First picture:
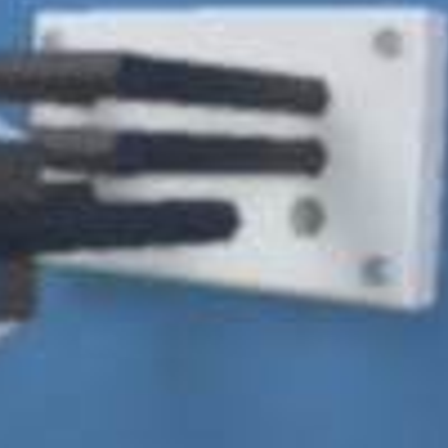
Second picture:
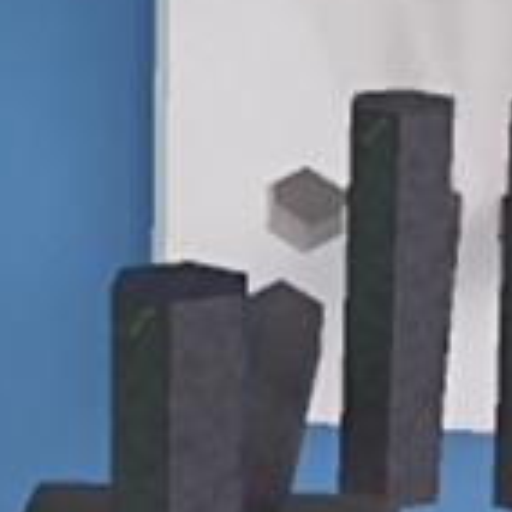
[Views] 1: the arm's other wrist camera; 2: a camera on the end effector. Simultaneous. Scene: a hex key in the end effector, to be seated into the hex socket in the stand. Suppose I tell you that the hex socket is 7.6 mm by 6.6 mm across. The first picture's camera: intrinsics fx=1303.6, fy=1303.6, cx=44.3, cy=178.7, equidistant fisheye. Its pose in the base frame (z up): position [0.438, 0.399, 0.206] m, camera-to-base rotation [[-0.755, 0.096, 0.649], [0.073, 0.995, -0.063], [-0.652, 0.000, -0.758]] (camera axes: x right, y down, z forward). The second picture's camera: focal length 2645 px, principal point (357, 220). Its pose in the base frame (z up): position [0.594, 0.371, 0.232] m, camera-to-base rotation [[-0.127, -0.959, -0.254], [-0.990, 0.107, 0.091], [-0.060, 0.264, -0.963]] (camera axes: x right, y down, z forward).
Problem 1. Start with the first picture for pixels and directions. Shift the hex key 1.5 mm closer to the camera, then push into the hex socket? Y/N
No. That move goes the wrong way. Move the hex key 1.5 mm farther from the camera. Then push it straight in.
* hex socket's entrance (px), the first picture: (306, 217)
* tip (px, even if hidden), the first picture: (223, 220)
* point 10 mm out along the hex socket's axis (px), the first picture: (274, 219)
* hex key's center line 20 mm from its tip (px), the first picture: (139, 223)
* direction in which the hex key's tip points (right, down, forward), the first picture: [0.65, 0.00, 0.76]
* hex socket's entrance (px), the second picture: (304, 209)
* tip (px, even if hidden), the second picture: (280, 323)
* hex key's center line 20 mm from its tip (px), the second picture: (254, 415)
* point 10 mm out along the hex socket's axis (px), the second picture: (294, 242)
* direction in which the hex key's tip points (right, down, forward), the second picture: [0.06, -0.26, 0.96]
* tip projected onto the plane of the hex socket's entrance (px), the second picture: (309, 226)
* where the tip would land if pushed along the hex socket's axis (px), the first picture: (314, 216)
